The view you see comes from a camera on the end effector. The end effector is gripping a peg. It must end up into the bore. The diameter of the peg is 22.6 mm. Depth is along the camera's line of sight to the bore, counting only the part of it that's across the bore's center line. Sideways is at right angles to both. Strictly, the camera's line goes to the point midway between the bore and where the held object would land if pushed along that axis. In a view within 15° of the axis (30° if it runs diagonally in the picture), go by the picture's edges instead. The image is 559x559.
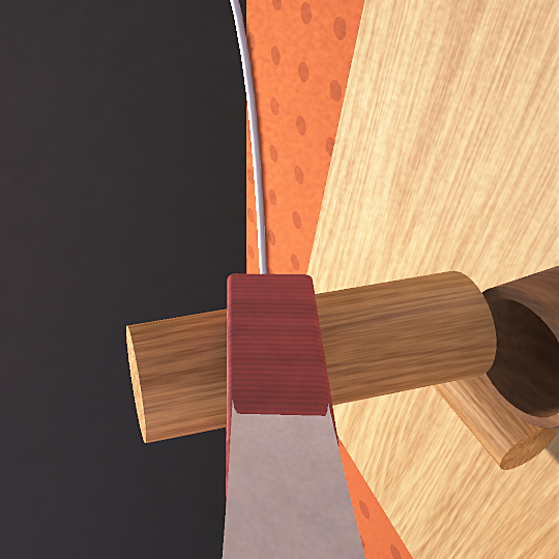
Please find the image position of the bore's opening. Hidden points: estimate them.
[518, 357]
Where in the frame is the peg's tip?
[462, 322]
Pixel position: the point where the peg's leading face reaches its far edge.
[438, 333]
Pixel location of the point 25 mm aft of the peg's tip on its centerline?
[354, 342]
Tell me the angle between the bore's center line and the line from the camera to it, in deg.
51.9
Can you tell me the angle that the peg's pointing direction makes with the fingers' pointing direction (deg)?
74.1
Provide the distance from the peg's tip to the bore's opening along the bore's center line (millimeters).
3.0
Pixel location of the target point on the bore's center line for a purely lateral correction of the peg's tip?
[506, 361]
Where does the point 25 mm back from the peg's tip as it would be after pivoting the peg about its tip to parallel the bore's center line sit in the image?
[364, 356]
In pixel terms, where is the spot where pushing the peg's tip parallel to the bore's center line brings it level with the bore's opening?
[473, 319]
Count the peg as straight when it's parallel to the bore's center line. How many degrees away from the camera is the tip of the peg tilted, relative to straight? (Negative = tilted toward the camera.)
-4.7°
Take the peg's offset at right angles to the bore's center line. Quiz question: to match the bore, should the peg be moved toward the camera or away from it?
Toward it
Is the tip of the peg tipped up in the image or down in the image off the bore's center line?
down
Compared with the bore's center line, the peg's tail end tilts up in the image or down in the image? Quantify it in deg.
7.7° up
